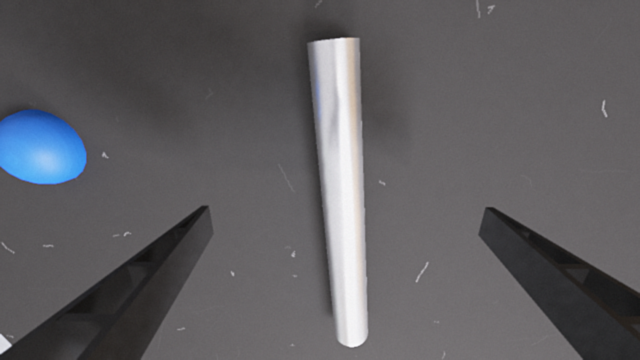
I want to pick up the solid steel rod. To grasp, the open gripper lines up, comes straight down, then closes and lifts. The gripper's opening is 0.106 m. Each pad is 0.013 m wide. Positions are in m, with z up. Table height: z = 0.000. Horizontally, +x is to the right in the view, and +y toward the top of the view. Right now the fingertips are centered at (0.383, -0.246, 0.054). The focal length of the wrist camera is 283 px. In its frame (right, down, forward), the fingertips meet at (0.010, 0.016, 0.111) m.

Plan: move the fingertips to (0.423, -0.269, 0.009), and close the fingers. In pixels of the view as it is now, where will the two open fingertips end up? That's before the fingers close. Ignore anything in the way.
(316, 212) and (501, 213)

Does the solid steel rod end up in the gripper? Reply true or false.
true

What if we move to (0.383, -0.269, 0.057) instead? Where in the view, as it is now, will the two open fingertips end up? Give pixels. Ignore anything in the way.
(217, 272) and (472, 273)

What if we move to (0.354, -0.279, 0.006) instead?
(199, 224) and (377, 225)

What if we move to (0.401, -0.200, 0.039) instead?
(254, 95) and (536, 95)

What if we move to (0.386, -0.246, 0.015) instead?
(245, 180) and (449, 181)

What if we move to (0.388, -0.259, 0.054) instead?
(228, 247) and (486, 249)

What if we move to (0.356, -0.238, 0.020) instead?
(178, 169) and (393, 170)
